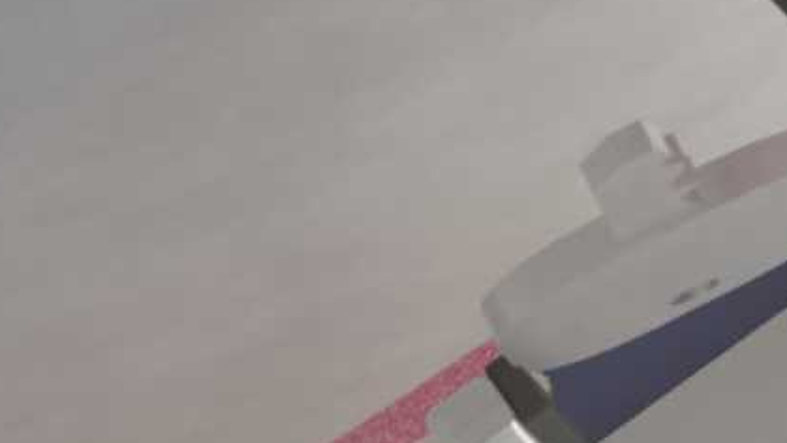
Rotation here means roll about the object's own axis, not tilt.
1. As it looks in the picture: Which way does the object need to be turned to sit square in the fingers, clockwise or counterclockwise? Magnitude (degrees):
9 degrees counterclockwise

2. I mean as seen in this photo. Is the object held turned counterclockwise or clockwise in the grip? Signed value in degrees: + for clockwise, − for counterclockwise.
9
